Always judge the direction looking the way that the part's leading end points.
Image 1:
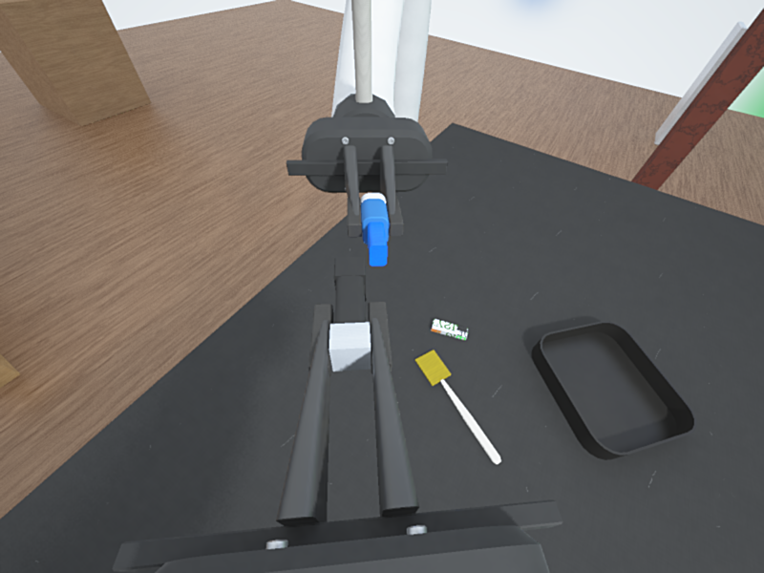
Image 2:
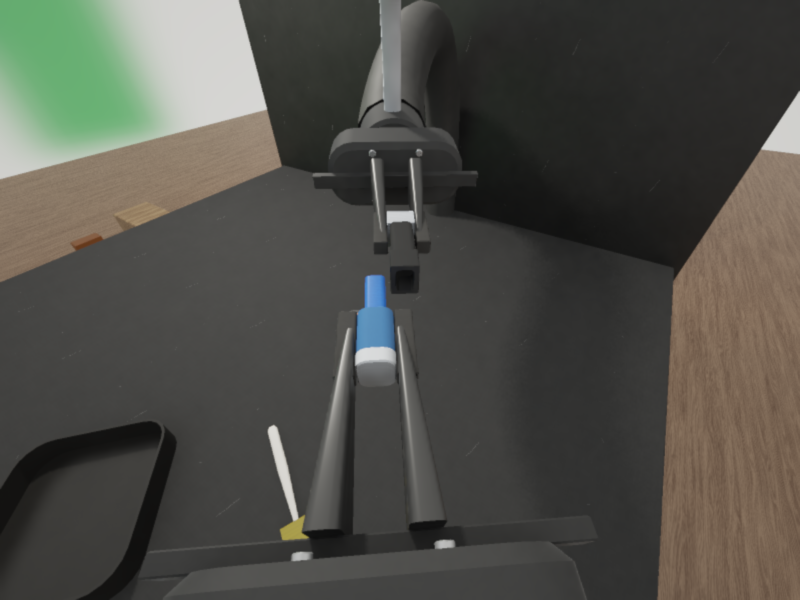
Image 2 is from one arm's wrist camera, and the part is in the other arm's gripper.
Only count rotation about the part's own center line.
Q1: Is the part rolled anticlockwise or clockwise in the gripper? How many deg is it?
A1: 0 deg
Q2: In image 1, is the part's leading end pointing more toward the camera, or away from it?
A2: Away
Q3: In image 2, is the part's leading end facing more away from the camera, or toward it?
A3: Toward
